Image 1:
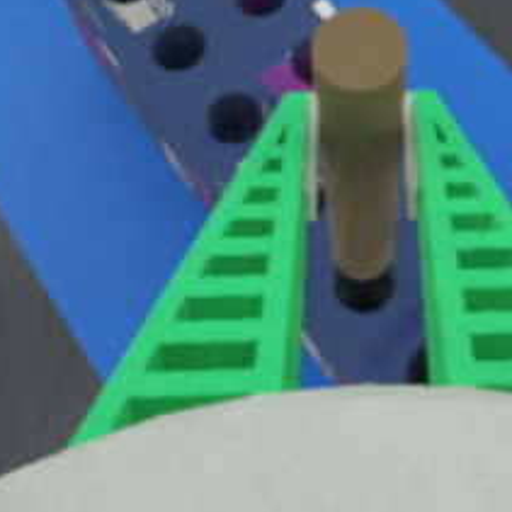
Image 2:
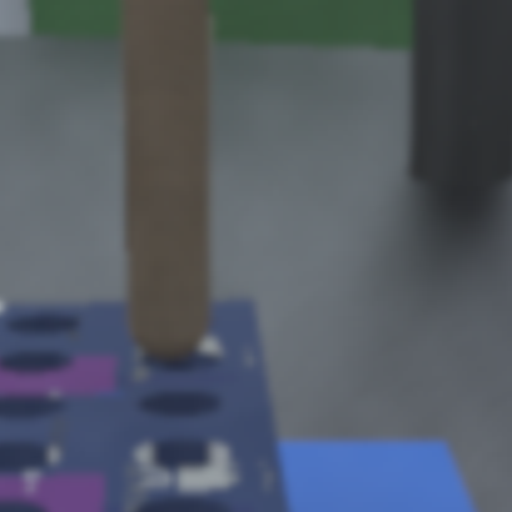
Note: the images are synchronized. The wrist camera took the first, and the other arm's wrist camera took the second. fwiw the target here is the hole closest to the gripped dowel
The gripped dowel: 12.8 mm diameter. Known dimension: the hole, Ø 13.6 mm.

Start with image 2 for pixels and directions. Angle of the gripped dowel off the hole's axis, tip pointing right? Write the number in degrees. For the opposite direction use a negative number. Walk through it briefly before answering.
Tip at [169, 358]
50 mm back along its center line: [165, 20]
If it were straight, that would be at [165, 20]
The difference has a component of 0.0 px left
At about 6.95 px/mm, that's 0.0 / 6.95 = 0.0 mm
Its rear end leans asin(0.0 / 50) = 0° that way
Answer: 0

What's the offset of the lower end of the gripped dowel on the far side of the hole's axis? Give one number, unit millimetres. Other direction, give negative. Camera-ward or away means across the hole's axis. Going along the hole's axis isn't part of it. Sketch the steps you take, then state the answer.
Image 2: tip at [169, 358], hole at [180, 403]
Image 1: tip at [362, 256], hole at [363, 281]
Let g be the gap along the axis, d the offset away from image 2's camera, and s the offset to the right in image 2
s ≈ -1.7 mm
In image 2 it looks 6.8 mm out along the axis: 0.96 g + 0.3 d = 6.8
In image 1 it looks 5.0 mm out along the axis: 0.27 g - 0.76 d - 0.59 s = 5.0
Solving: g = 7.9 mm, d = -2.5 mm
Answer: -2.5

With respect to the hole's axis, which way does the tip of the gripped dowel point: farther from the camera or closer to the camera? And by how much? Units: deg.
0°
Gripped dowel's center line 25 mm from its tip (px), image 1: [362, 215]
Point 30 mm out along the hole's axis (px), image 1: [363, 235]
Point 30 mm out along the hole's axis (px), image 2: [179, 210]
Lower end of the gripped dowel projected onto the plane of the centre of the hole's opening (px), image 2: [169, 408]
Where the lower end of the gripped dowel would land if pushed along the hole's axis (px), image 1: [363, 267]

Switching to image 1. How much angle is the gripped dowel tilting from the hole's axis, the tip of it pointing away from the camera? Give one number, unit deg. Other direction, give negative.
0
